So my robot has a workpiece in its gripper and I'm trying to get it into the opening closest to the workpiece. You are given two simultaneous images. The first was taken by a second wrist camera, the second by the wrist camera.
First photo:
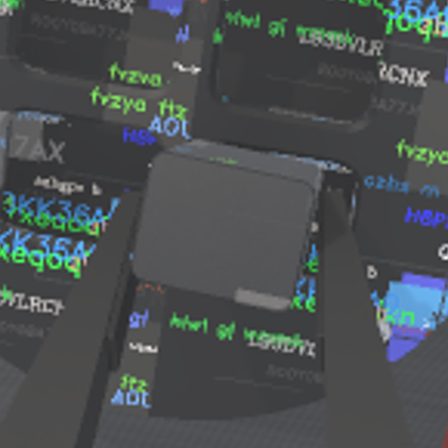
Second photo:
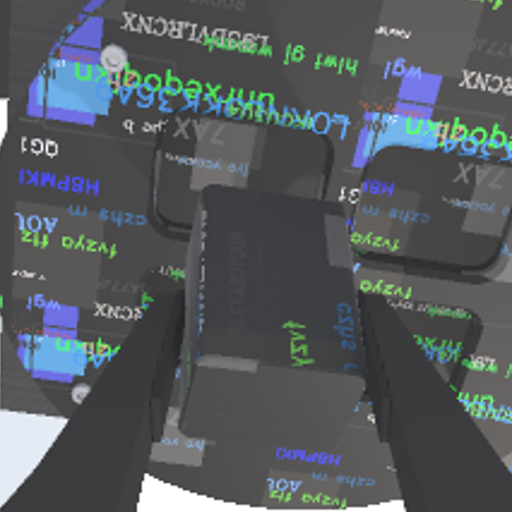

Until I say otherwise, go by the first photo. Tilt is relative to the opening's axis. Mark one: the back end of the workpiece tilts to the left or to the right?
left
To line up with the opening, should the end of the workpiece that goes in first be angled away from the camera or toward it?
toward
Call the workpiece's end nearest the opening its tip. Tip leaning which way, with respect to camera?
Away from the camera.
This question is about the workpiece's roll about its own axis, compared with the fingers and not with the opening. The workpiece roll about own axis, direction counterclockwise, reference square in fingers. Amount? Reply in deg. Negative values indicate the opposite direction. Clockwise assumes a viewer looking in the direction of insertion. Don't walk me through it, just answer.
-12
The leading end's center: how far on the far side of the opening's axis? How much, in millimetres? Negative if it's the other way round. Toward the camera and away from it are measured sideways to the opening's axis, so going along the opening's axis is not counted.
-4.7
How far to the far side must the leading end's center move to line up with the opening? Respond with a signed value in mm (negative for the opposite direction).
+4.7
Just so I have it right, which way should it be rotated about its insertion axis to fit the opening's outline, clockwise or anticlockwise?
Anticlockwise
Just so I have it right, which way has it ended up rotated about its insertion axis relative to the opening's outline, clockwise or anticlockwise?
Clockwise
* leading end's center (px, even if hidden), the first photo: (245, 205)
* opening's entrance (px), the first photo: (272, 216)
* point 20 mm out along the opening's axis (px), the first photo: (267, 254)
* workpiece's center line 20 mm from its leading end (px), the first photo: (234, 217)
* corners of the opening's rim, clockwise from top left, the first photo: (205, 143), (360, 169), (337, 286), (187, 261)
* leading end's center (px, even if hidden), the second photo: (264, 234)
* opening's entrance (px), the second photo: (239, 185)
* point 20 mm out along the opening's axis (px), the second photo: (237, 235)
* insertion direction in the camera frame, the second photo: [-0.01, -0.54, 0.84]
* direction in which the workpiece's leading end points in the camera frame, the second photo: [-0.02, -0.73, 0.69]
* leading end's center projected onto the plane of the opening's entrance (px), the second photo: (263, 211)
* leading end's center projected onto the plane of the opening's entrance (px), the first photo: (248, 189)
